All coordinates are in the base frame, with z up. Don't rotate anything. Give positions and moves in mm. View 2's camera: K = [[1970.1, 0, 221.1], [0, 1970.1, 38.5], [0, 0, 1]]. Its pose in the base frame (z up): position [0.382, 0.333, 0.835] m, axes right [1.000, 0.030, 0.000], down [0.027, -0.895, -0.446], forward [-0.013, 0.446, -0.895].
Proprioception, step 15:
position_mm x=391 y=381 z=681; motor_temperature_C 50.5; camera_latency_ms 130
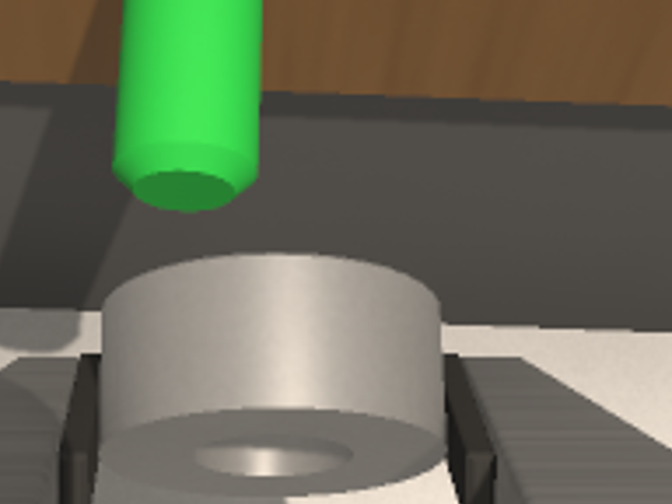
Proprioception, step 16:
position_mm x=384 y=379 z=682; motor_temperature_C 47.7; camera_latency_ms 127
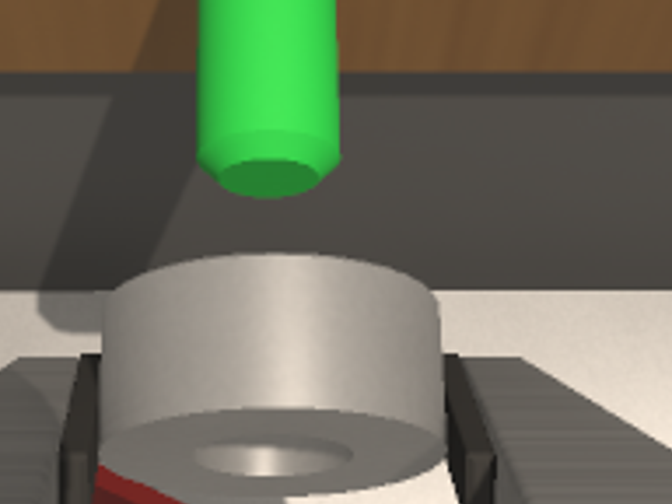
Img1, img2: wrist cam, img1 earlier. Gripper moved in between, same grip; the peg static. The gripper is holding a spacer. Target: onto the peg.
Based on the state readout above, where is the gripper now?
x=384 y=379 z=682

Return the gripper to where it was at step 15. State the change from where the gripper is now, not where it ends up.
x=7 y=2 z=-1

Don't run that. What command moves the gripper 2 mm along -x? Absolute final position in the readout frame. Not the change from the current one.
x=382 y=379 z=682

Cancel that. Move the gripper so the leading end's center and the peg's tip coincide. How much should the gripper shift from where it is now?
x=0 y=11 z=0
